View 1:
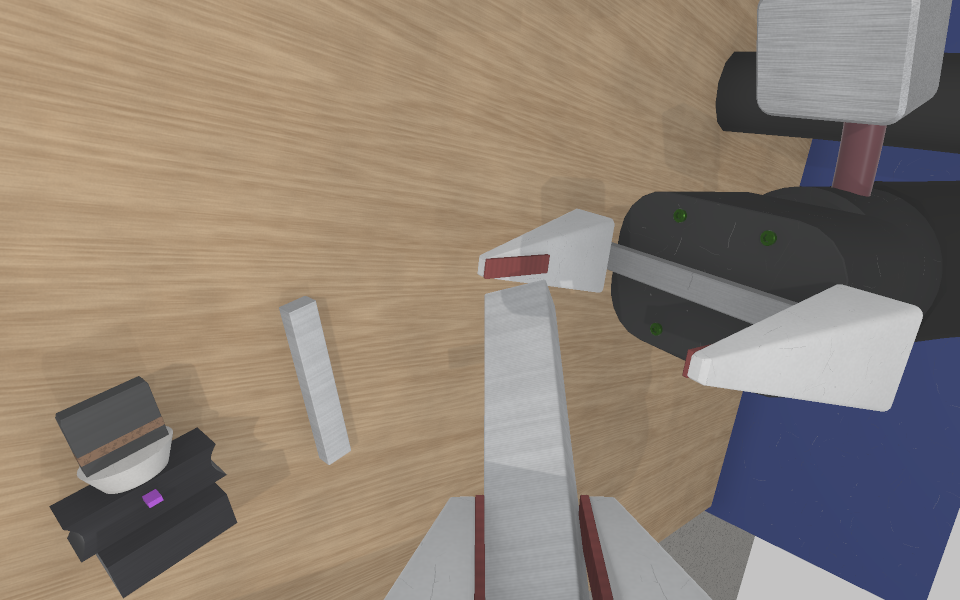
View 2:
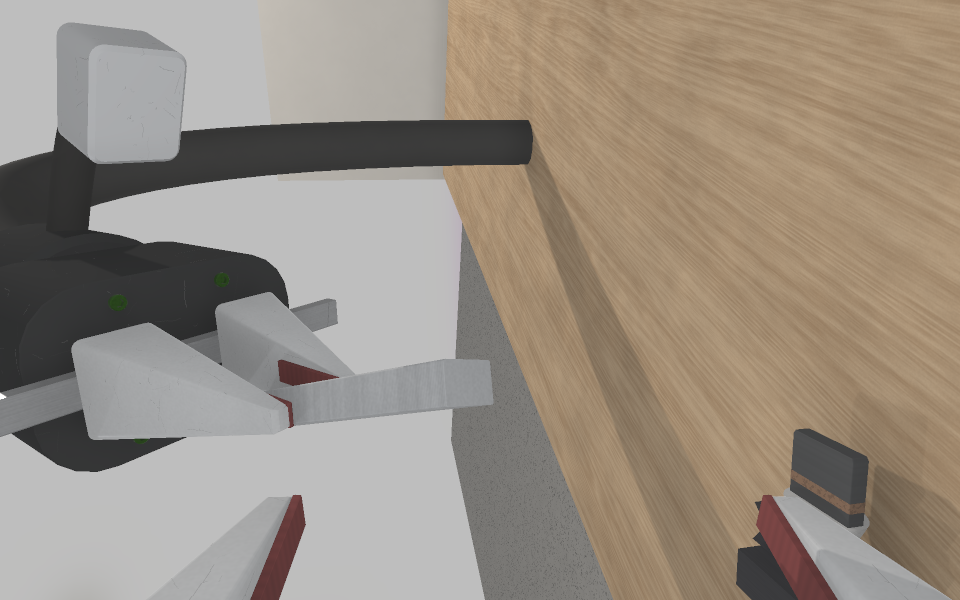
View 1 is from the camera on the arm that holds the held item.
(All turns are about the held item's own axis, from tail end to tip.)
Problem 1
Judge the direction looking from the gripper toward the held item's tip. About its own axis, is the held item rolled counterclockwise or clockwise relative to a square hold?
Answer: Counterclockwise
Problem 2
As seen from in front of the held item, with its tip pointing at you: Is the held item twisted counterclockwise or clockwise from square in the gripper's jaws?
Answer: Clockwise
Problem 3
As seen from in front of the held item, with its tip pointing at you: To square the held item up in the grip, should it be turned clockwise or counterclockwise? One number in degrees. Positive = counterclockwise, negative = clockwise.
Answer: 19
